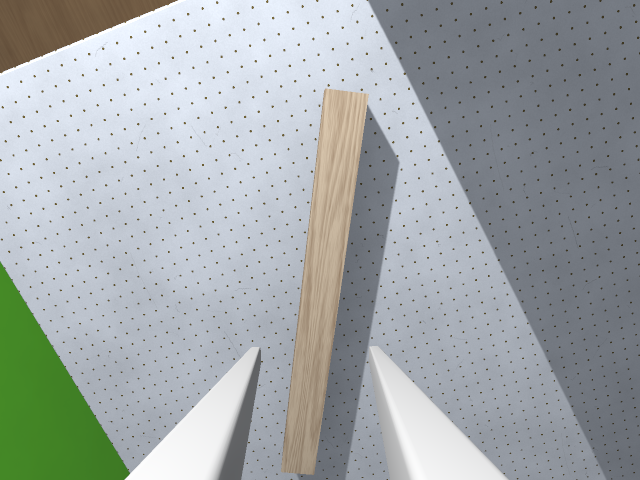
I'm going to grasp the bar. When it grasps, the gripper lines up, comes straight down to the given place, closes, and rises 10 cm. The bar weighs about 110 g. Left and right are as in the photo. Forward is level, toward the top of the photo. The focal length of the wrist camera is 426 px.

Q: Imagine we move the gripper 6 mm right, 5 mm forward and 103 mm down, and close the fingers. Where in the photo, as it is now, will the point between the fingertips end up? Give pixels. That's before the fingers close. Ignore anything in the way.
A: (323, 256)

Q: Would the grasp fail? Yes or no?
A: No

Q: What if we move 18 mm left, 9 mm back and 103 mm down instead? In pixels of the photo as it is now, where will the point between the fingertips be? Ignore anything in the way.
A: (286, 278)

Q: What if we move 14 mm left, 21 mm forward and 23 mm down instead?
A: (282, 283)

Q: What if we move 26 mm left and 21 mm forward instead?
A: (246, 305)

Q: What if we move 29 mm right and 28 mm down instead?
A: (377, 320)

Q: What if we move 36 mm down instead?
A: (314, 312)

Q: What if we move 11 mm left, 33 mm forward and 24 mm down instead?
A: (288, 256)

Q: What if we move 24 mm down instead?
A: (314, 325)

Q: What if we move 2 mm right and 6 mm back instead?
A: (320, 367)
